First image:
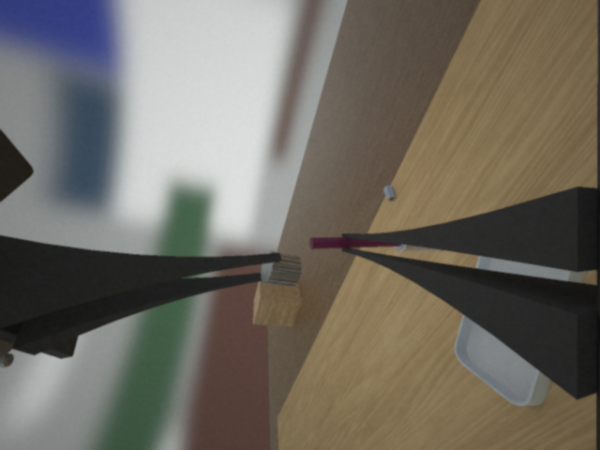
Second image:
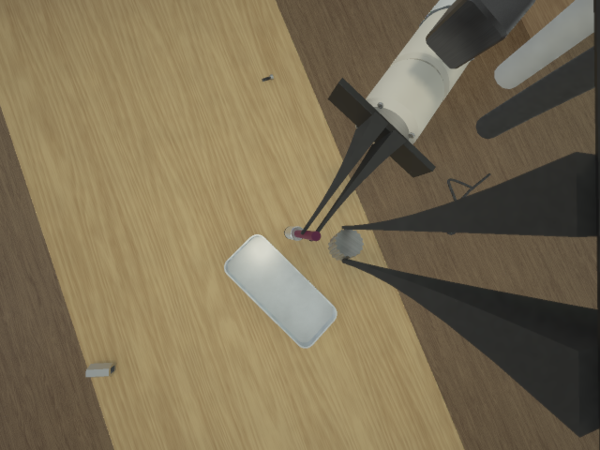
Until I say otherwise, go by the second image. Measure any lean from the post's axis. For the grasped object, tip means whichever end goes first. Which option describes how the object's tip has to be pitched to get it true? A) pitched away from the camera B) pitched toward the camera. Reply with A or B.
B

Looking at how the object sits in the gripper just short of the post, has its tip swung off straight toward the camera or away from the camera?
Its tip has swung 7° away from the camera.

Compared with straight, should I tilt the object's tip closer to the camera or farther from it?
Closer to the camera.

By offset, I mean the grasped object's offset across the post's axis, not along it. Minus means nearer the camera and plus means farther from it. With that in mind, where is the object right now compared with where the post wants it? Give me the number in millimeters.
+14 mm

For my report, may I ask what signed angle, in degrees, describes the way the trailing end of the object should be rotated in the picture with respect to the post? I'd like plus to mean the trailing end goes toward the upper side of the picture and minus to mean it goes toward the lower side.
-15°

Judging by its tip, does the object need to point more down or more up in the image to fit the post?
up

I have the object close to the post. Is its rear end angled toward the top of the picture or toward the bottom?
Top

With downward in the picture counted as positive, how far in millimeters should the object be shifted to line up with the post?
-5 mm

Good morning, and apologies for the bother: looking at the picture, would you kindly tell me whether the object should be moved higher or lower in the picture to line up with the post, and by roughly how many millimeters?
Higher, by 5 mm
